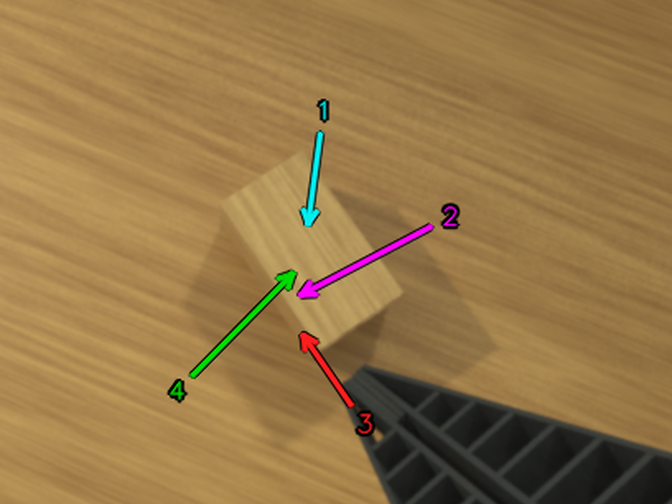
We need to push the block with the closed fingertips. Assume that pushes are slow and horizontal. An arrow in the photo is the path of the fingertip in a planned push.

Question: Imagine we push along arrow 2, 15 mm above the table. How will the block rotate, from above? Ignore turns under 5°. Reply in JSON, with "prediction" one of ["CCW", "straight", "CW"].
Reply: {"prediction": "CW"}
